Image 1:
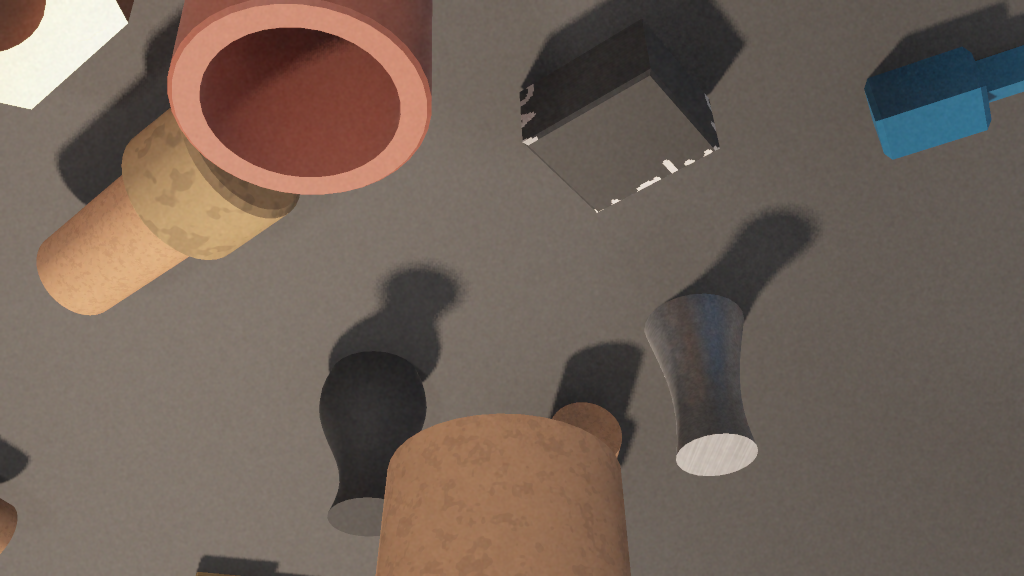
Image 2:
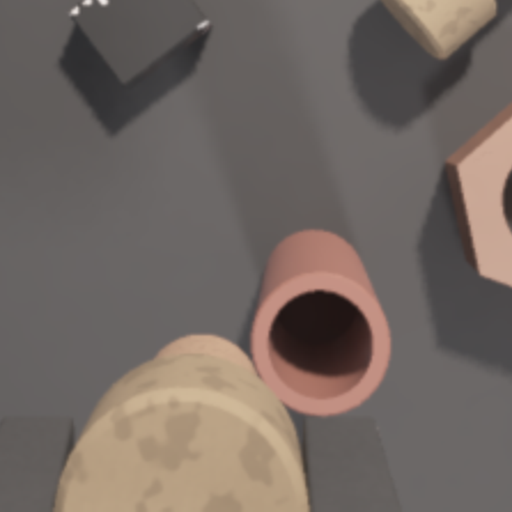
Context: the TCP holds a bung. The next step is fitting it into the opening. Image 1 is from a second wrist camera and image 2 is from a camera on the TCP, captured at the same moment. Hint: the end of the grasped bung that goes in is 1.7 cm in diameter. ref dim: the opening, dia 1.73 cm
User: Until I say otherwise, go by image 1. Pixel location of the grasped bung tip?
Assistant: [504, 478]
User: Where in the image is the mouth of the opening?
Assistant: [301, 107]
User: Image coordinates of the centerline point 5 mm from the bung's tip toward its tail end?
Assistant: [503, 545]
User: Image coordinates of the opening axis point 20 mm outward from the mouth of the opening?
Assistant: [281, 284]
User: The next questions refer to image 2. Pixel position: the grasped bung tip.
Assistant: [201, 396]
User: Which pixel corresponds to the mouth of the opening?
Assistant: [320, 344]
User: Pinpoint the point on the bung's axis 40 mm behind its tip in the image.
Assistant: [183, 504]
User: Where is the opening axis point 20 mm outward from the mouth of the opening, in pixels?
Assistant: [323, 372]
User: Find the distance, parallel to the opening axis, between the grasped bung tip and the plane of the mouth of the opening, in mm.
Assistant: 37 mm
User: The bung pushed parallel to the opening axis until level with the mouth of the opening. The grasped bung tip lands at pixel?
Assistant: [220, 340]
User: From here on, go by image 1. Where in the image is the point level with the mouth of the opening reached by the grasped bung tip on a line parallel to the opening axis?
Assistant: [489, 107]
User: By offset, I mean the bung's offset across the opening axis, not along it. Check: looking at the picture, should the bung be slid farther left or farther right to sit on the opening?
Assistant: Farther left
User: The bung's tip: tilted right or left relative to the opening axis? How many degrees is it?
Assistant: right, 3 deg
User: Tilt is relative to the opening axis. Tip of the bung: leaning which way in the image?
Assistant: Right
